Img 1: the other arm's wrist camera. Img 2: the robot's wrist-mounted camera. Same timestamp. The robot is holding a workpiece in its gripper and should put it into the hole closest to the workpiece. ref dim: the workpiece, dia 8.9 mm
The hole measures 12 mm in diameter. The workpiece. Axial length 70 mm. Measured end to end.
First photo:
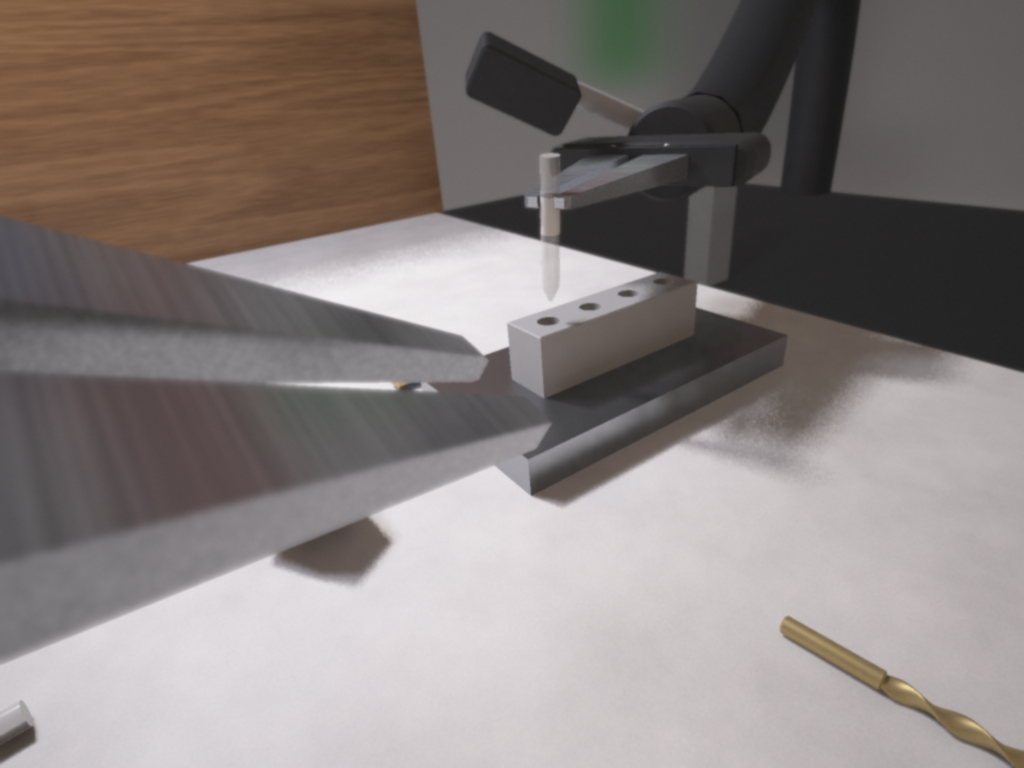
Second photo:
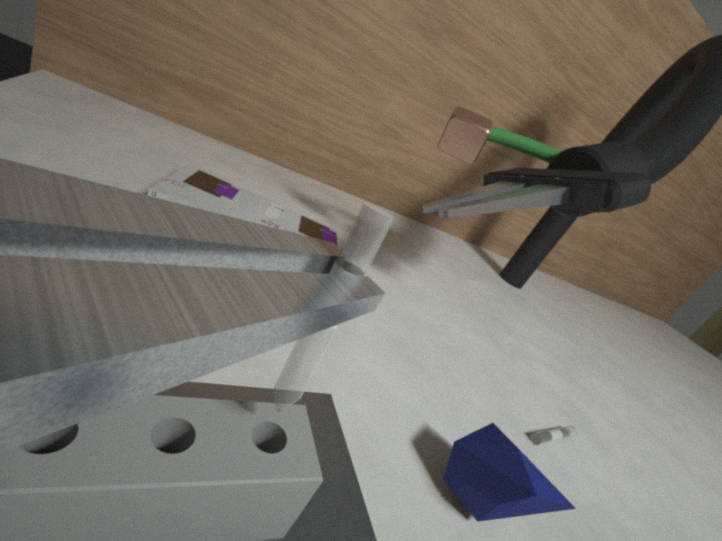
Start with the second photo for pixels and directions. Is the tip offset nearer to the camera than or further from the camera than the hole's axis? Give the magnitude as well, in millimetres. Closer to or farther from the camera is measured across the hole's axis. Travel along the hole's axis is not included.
0.6 mm further
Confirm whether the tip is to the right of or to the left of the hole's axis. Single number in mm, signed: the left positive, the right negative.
1.7
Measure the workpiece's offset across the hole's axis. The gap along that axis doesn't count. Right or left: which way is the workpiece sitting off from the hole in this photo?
left
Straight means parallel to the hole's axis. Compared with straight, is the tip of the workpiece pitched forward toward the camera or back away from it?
The tip is pitched forward toward the camera.
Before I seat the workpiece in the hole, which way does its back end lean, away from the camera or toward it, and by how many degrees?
Away from the camera, by 5 degrees.
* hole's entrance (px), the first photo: (548, 321)
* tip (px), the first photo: (550, 300)
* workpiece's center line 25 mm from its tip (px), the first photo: (550, 253)
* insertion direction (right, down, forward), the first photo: [0.08, 0.88, 0.47]
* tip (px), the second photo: (278, 409)
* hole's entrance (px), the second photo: (269, 436)
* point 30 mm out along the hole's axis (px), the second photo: (306, 371)
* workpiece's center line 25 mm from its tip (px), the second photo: (310, 347)
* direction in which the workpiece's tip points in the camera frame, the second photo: [-0.44, 0.85, 0.29]
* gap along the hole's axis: 11.4 mm
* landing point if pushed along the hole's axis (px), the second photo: (265, 433)
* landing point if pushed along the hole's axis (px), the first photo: (551, 321)
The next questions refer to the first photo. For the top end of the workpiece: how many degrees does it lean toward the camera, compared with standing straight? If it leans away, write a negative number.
+5°
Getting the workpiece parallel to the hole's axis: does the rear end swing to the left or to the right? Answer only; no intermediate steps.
left
